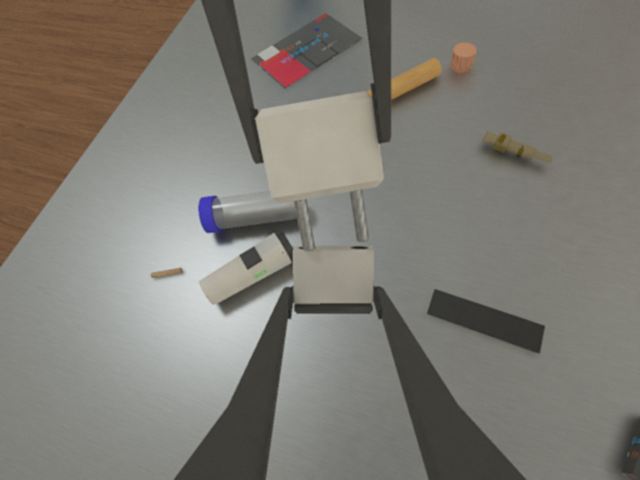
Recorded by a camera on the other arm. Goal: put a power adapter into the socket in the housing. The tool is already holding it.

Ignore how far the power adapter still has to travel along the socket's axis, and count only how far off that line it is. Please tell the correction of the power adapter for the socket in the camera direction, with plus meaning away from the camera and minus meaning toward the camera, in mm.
+5 mm
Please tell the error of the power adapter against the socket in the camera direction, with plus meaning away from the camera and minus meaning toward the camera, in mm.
-5 mm
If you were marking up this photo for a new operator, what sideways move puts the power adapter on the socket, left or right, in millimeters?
Left, 1 mm
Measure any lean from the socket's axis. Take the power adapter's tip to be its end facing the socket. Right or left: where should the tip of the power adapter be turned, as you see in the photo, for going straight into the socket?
left
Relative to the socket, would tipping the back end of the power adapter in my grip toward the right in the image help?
Yes
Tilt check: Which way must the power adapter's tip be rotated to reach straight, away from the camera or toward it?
The tip must be rotated 4° toward the camera.
